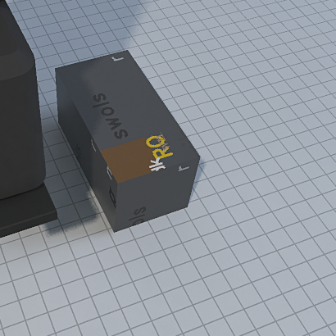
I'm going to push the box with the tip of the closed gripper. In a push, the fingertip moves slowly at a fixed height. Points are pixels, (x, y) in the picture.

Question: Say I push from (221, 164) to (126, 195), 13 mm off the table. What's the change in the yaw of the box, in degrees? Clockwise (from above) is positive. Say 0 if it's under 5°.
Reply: 45
